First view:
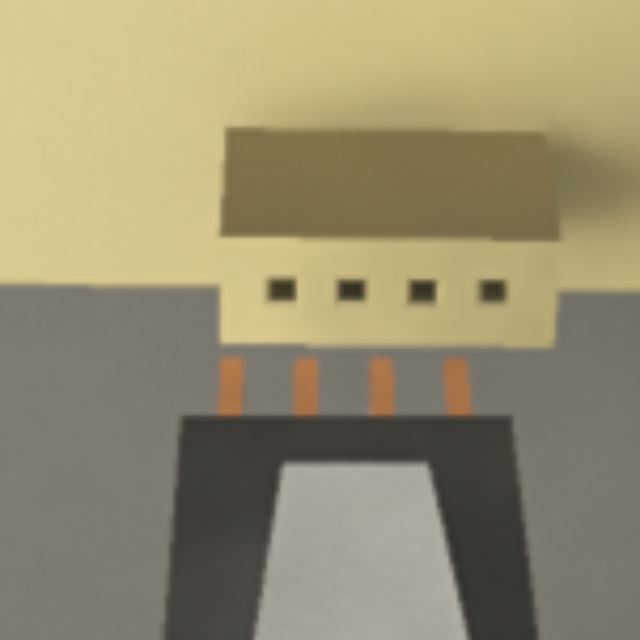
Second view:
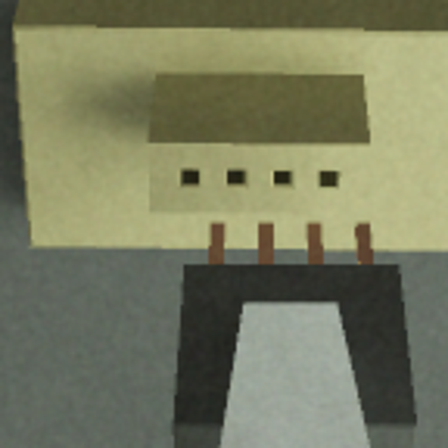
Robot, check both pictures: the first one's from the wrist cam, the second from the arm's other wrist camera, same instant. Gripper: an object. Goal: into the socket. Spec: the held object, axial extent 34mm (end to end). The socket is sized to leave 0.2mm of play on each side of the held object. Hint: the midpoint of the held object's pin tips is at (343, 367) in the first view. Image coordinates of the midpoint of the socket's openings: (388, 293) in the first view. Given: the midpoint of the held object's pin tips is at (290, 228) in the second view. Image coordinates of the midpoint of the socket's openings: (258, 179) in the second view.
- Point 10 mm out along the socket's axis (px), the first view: (392, 372)
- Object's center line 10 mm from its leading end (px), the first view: (345, 451)
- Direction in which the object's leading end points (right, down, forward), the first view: [0.00, -0.53, 0.85]
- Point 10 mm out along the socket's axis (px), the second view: (258, 230)
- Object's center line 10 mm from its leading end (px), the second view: (291, 287)
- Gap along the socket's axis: 9.6 mm
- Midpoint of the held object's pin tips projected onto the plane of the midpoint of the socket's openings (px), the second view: (288, 180)
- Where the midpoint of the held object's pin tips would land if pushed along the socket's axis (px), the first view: (342, 291)
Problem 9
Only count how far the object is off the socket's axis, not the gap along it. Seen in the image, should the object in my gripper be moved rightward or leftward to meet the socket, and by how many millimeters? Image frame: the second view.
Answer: Leftward, 3.3 mm
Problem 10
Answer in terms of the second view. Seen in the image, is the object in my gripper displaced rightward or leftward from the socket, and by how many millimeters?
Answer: Rightward, 3.3 mm
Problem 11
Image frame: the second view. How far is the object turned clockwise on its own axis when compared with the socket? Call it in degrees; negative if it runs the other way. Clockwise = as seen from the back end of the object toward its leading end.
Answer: -1
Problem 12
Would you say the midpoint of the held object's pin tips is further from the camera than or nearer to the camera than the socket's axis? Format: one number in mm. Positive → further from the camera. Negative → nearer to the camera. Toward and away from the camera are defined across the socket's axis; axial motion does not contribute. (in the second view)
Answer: 0.1
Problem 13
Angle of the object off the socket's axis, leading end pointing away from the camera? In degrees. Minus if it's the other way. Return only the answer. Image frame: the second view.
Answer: -2
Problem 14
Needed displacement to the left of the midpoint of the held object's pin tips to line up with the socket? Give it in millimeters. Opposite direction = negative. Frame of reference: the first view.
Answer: -3.3
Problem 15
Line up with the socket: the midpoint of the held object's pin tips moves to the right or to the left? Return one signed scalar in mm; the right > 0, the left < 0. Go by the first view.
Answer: 3.3
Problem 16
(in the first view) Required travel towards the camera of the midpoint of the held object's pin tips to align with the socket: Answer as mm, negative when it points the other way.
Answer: -0.2
